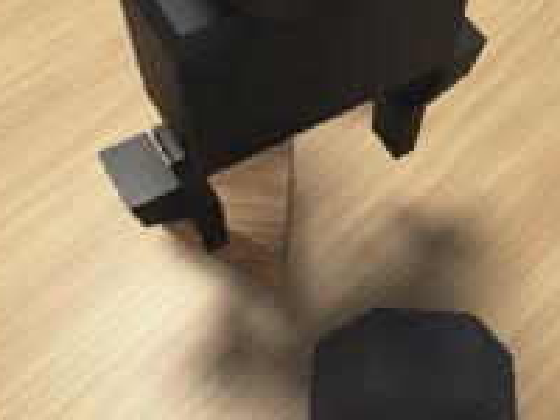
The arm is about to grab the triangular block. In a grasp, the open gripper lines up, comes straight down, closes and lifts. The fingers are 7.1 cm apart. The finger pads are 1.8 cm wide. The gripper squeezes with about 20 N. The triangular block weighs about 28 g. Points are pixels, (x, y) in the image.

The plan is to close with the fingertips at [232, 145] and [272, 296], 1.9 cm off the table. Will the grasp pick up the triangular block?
Yes.
